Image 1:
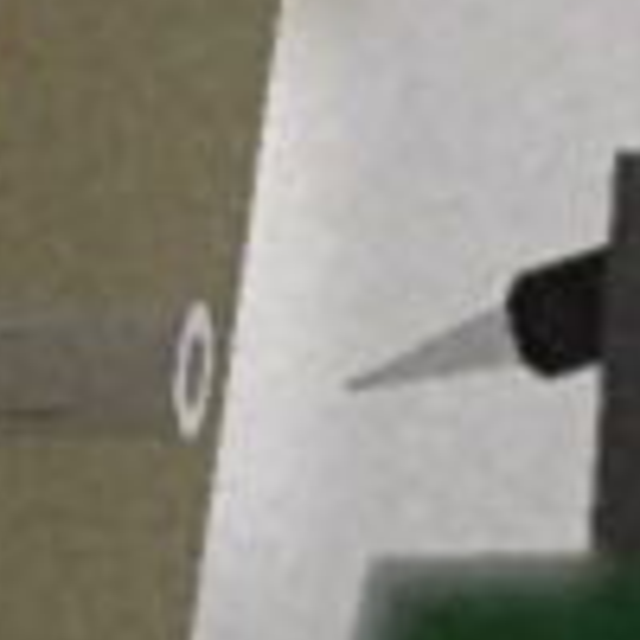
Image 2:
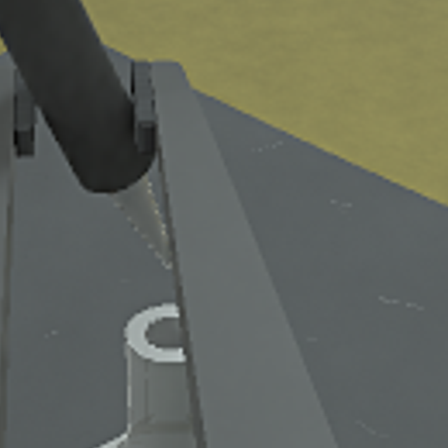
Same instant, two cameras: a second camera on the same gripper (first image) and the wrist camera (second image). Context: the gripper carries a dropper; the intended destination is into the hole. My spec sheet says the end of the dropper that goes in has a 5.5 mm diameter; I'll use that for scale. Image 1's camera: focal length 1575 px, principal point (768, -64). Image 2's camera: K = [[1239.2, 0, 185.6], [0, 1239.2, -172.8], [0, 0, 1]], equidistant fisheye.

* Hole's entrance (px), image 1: (194, 370)
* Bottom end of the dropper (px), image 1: (349, 387)
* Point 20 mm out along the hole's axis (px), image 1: (429, 368)
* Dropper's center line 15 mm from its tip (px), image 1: (513, 333)
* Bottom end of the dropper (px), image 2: (171, 266)
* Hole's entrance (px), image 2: (170, 333)
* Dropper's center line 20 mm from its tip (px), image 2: (106, 144)
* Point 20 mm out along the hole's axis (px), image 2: (169, 210)
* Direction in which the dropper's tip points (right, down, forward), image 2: [0.36, 0.86, 0.35]
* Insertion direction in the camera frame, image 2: [0.00, 0.95, 0.31]
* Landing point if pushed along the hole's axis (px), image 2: (171, 348)
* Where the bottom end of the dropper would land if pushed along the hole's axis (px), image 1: (185, 389)
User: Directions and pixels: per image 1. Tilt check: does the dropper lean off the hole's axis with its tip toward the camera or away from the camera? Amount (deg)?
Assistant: 14.0° away
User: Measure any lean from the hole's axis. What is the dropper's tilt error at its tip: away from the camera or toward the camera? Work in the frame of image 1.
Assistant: The tip is off by 14.0° away from the camera.
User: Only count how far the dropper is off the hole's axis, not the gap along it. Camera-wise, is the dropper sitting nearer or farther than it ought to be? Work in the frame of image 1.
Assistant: nearer
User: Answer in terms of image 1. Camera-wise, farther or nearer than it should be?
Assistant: Nearer
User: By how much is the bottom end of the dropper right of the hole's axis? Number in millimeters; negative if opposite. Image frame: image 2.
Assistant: 0
